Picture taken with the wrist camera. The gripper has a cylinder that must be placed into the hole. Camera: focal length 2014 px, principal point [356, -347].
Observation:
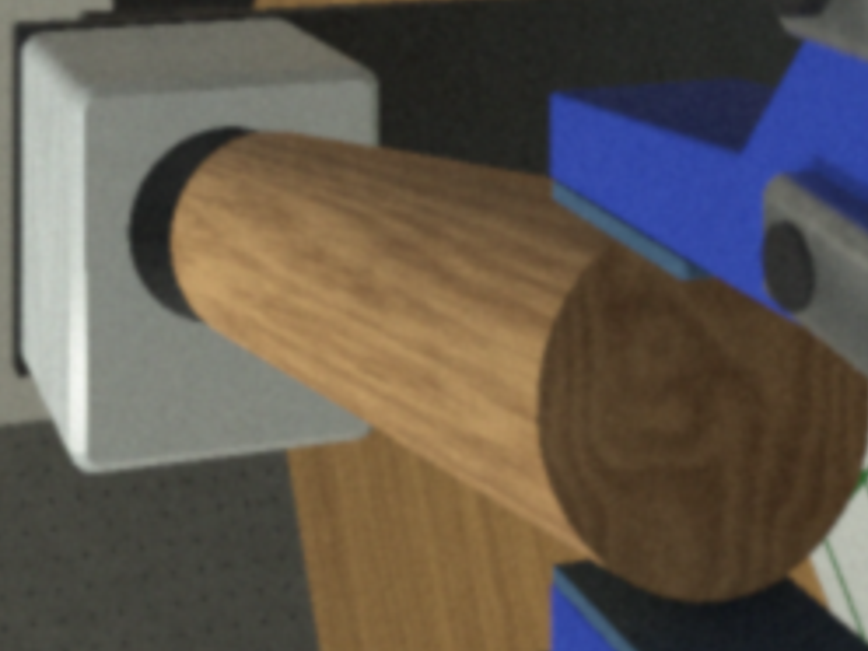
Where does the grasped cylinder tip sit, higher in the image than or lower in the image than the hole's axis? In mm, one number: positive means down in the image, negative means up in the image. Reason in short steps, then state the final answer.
Tip at [274, 237], hole at [224, 224]
Gap along the axis ≈ 20.9 mm
Pushed straight in, it lands at [229, 194]
Its miss has a component of 29.8 px up in the image
Scale that way ≈ 7.9 px/mm
Offset = 29.8 / 7.9 = 3.8 mm
Final answer: -3.8
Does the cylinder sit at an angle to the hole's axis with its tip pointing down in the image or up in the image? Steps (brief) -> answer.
Tip at [274, 237]
50 mm back along its center line: [412, 289]
If it were straight, that would be at [419, 377]
The difference has a component of 85.7 px up in the image
At about 10.72 px/mm, that's 85.7 / 10.72 = 8.0 mm
Its tail end leans asin(8.0 / 50) = 9° that way, so its tip points down in the image
Final answer: Down
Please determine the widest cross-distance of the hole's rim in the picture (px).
202 px
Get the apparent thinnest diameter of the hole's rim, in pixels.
183 px
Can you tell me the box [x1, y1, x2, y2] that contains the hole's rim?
[128, 126, 317, 323]
